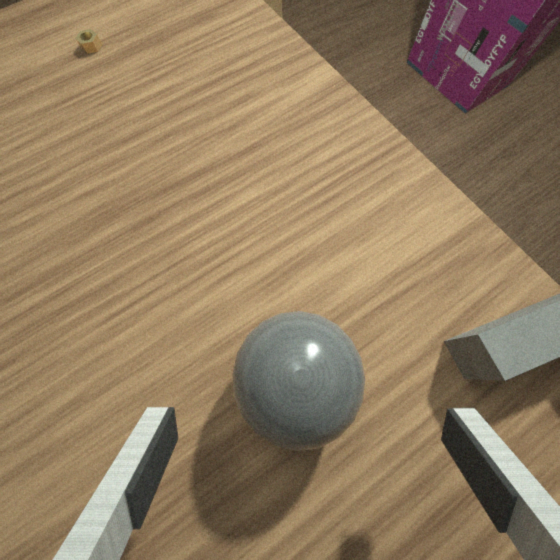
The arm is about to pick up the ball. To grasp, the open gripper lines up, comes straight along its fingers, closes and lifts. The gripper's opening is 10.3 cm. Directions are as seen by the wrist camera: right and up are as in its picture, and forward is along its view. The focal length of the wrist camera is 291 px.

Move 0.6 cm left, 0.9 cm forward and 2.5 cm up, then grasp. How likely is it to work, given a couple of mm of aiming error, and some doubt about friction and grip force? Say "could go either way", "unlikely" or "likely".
could go either way

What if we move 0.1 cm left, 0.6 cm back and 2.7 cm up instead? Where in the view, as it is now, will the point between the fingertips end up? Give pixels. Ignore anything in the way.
[309, 358]

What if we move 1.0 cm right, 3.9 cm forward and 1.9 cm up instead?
[321, 350]

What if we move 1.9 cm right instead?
[358, 423]

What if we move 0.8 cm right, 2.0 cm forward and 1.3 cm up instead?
[322, 373]

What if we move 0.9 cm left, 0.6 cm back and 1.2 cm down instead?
[285, 465]

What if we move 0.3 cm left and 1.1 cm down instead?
[300, 450]

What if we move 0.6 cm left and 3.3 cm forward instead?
[290, 390]

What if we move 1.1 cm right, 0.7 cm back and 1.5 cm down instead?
[341, 474]
